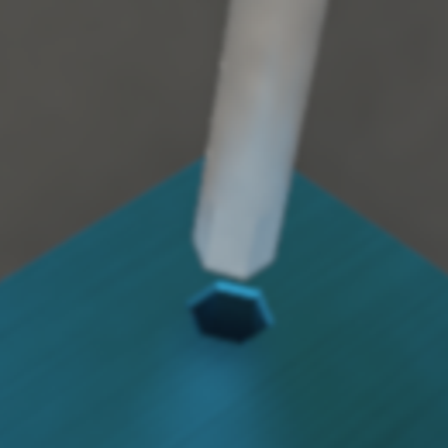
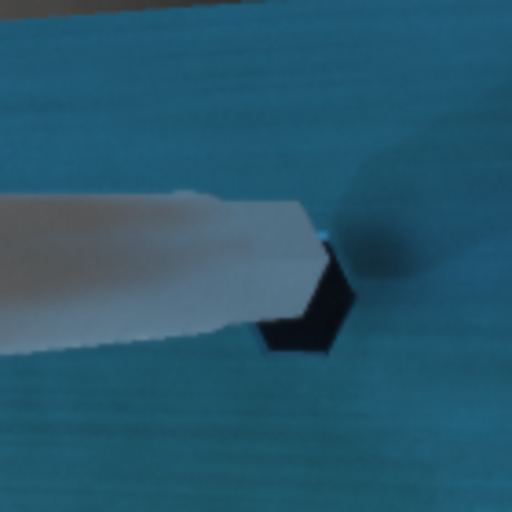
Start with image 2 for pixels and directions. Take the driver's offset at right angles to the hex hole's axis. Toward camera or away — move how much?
2 mm away from the camera.

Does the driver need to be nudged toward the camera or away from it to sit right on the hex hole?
Away from it

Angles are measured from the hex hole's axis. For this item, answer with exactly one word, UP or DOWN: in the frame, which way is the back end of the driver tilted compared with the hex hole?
DOWN

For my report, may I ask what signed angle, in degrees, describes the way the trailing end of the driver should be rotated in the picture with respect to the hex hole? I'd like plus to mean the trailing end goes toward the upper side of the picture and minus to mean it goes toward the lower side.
+3.8°

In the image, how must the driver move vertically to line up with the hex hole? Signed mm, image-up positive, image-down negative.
-2 mm

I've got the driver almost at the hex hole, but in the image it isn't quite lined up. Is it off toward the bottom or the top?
top
